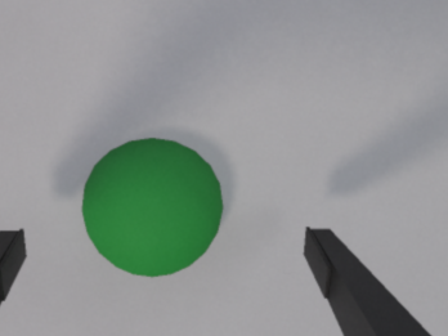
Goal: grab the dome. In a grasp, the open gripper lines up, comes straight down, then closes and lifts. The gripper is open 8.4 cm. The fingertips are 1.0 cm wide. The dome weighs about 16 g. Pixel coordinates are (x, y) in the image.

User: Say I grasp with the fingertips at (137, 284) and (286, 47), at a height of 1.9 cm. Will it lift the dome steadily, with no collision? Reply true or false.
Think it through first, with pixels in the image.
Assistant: Way in: clear.
The fingers overlap it by 0.4 cm from their tips.
They meet a corner or a slope.
That's too steep for friction to hold.
Answer: false
